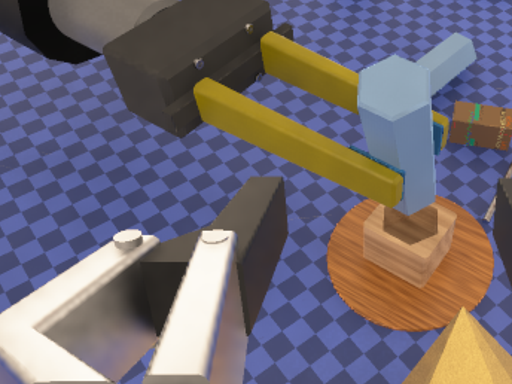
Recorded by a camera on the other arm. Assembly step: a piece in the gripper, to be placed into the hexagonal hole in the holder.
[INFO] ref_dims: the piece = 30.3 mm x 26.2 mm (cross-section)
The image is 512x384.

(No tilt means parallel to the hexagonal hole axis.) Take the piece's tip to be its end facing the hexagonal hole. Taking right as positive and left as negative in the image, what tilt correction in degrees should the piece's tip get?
-6°
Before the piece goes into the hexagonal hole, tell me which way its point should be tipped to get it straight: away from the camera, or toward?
Toward
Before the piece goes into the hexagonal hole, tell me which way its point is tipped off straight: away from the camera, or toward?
Away
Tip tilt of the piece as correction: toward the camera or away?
As correction, the tip should be tilted 14° toward the camera.
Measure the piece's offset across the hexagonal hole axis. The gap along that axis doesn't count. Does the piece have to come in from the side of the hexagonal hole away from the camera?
No
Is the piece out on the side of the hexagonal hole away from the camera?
No
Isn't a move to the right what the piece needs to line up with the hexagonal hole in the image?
Yes
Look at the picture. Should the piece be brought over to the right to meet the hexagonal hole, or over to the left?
right
